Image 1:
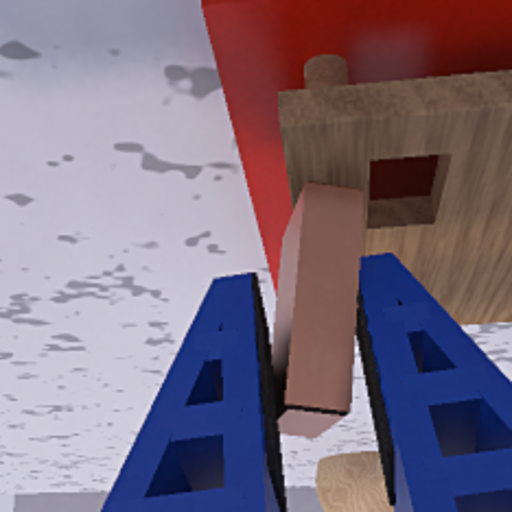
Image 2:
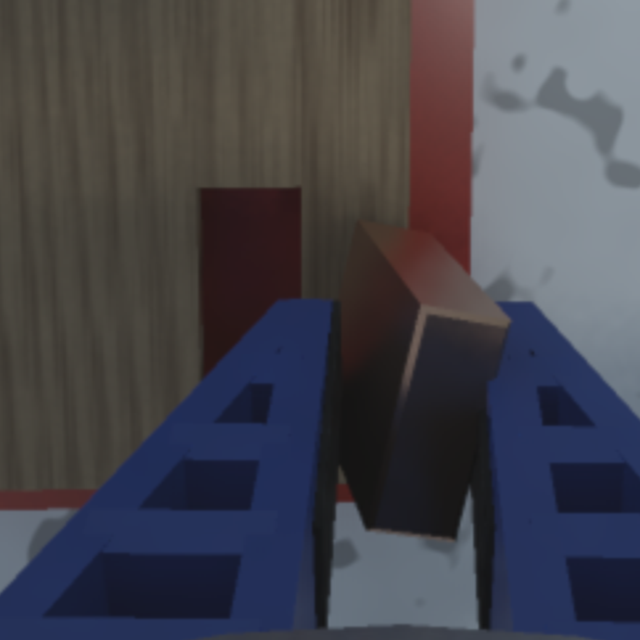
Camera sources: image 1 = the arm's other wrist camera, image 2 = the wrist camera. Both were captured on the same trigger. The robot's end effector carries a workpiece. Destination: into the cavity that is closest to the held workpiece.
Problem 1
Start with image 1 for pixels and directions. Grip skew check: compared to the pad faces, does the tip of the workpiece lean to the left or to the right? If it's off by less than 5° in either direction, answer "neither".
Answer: Right
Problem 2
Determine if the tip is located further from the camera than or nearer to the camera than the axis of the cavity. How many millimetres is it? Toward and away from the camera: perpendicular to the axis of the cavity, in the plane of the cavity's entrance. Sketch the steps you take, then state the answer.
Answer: Image 1: tip at [320, 213], cavity at [405, 194]
Image 2: tip at [370, 314], cavity at [250, 292]
Let g be the gap along the axis, d the offset away from image 1's camera, and s the offset to the right in image 1
s ≈ -10.6 mm
In image 1 it looks 0.8 mm out along the axis: 0.9 g + 0.44 d + 0.03 s = 0.8
In image 2 it looks 0.4 mm out along the axis: 0.29 g - 0.93 d + 0.22 s = 0.4
Solving: g = 2.3 mm, d = -2.2 mm
Final answer: 2.2 mm nearer
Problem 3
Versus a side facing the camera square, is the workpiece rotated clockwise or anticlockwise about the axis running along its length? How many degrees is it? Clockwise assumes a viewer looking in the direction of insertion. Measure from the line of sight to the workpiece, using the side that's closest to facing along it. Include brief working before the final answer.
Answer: Across its tip, its midline runs from [296, 209] to [343, 216]
Square to the camera, that would run from [296, 211] to [344, 215]
So it's rolled about 9° clockwise
Final answer: 9° clockwise
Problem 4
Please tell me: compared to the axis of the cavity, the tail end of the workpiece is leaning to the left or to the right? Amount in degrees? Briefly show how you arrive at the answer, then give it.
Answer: Tip at [320, 213]
20 mm back along its center line: [307, 372]
If it were straight, that would be at [333, 373]
The difference has a component of 26.3 px to the left
At about 8.9 px/mm, that's 26.3 / 8.9 = 3.0 mm
Its tail end leans asin(3.0 / 20) = 9° that way, so its tip points to the right
Final answer: 9° left
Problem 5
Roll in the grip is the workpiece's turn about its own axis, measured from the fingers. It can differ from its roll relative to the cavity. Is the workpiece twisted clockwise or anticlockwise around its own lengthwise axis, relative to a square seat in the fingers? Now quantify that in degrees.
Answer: 13° clockwise
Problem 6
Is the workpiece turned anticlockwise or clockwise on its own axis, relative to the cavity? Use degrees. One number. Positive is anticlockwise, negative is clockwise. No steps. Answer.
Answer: -13
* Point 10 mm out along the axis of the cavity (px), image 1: [415, 268]
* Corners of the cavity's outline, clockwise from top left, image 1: [370, 160], [452, 153], [434, 223], [366, 229]
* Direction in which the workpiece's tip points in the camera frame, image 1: [0.10, -0.91, 0.40]
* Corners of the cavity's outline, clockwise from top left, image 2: [196, 187], [301, 187], [302, 393], [199, 395]
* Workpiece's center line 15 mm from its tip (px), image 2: [406, 373]
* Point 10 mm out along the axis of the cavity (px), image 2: [244, 327]
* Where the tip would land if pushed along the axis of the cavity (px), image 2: [369, 307]
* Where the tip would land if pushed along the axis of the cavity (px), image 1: [319, 196]
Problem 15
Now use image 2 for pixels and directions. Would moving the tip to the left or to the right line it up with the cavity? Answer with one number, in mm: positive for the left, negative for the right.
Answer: 10.8
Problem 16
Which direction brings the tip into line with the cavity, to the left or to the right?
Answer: Left
